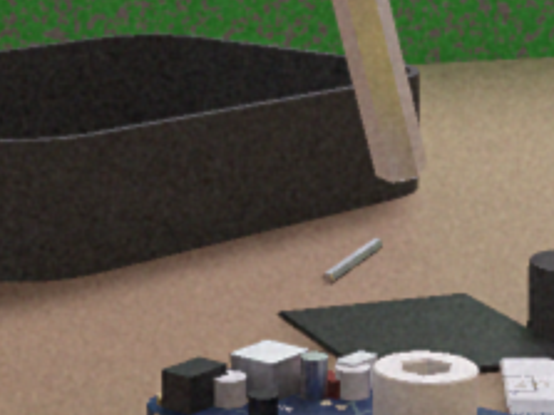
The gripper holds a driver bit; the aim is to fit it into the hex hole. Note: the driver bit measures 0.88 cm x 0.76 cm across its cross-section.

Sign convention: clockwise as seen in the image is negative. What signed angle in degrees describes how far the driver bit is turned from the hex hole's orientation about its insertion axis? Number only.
-17

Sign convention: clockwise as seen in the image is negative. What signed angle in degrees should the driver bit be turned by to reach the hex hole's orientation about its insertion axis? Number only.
17

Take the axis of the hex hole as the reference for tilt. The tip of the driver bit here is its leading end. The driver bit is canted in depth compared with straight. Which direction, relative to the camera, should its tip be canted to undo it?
Toward the camera

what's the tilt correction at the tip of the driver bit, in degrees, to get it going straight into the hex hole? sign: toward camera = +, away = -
+17°

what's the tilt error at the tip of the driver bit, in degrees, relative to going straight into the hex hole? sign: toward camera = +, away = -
-17°

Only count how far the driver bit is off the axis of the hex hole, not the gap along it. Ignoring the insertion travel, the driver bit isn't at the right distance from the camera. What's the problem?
It's too close to the camera.

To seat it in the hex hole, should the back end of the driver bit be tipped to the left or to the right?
right

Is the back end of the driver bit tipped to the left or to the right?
left

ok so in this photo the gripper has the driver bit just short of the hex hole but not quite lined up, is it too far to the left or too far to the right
too far to the left

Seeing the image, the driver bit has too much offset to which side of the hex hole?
The left

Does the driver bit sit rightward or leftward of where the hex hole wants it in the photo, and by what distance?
Leftward, 4 mm
